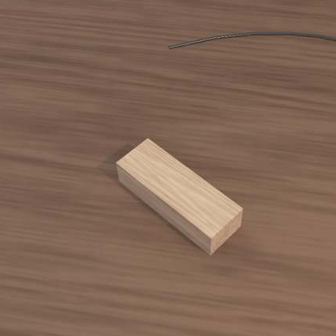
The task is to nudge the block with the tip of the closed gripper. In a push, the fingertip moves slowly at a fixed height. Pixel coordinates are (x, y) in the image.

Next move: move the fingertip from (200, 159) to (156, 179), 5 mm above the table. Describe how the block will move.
It slides, and turns counterclockwise by about 25° (seen from above).
